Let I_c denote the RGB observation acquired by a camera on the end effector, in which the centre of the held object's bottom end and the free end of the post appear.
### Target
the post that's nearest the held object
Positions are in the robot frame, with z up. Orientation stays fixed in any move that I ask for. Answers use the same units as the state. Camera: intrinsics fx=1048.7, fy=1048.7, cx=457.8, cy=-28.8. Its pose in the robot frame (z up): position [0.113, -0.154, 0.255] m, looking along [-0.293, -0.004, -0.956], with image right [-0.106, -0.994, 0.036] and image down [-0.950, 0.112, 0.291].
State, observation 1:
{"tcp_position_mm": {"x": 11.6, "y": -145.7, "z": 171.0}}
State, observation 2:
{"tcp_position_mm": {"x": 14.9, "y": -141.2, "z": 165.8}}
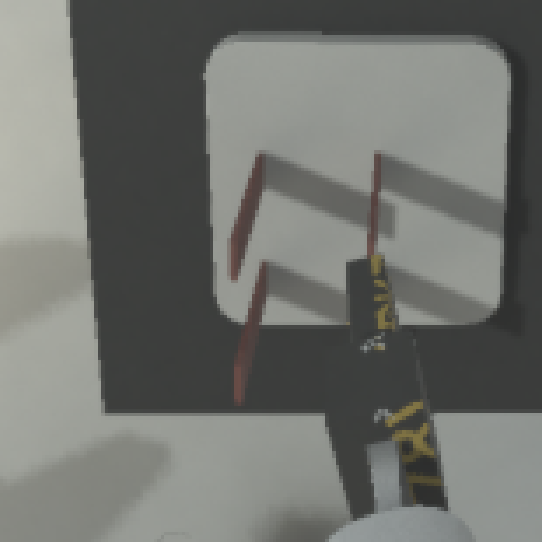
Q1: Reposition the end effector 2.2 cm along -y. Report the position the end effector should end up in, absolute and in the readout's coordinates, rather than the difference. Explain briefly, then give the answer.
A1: Now at {"x": 14.9, "y": -141.2, "z": 165.8}
Move by {"x": 0.0, "y": -22.0, "z": 0.0}
x: 14.9 + 0.0 = 14.9
y: -141.2 - 22.0 = -163.2
z: 165.8 + 0.0 = 165.8
So: {"x": 14.9, "y": -163.2, "z": 165.8}
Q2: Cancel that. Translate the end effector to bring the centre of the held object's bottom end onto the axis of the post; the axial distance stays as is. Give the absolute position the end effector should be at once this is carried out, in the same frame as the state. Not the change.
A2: {"x": 10.3, "y": -139.7, "z": 165.8}
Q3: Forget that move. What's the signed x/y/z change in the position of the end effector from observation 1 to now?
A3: {"x": 3.3, "y": 4.5, "z": -5.2}
